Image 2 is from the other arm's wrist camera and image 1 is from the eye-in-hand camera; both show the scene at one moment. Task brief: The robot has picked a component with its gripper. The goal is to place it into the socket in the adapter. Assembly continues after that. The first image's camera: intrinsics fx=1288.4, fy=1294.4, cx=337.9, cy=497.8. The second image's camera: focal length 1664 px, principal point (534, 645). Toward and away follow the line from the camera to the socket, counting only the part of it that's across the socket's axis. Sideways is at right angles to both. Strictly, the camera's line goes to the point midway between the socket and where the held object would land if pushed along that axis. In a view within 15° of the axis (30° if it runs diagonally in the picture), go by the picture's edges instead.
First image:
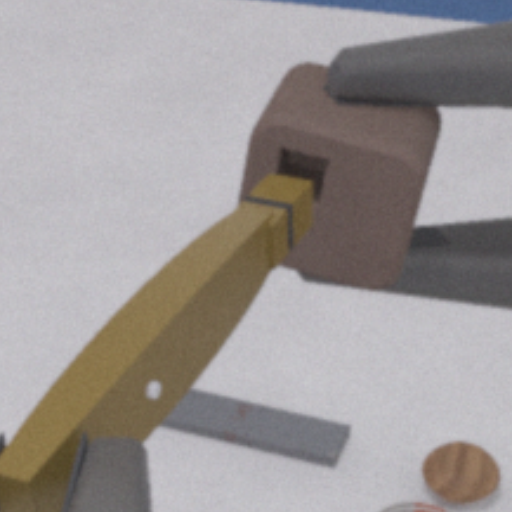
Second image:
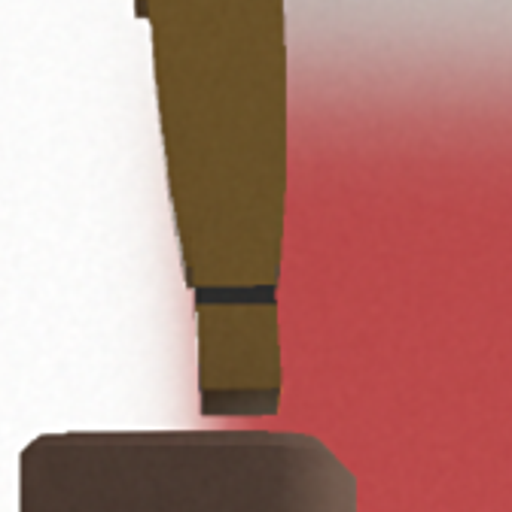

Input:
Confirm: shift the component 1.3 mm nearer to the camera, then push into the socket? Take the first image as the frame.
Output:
Not yet. Tilt the component's back end 9.8° to the right and 8.0° nearer to the camera, pivoting on its tip. Turn it 11.7° clockwise, as seen from its back end. Then make that move, and guide it straight in.
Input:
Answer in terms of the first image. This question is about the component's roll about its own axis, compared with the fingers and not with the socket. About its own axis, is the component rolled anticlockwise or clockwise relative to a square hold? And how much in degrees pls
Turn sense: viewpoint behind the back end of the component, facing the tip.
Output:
Anticlockwise, 1.3°
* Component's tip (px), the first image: (292, 198)
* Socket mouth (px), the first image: (299, 177)
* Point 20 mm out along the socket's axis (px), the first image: (275, 229)
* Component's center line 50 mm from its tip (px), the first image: (146, 360)
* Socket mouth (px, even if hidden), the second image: (254, 458)
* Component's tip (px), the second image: (240, 403)
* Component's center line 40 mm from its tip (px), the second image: (216, 32)
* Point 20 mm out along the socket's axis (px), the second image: (254, 252)
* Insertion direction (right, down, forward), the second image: [0.00, 1.00, -0.01]
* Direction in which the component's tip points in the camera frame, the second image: [0.10, 0.97, -0.21]
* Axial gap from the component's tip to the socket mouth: 5.4 mm
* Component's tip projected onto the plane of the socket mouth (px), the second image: (240, 458)
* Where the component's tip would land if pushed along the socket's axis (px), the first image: (298, 184)
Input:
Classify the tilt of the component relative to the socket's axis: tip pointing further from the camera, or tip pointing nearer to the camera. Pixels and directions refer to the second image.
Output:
Nearer
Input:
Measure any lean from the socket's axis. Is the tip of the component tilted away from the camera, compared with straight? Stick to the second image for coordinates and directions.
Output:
No
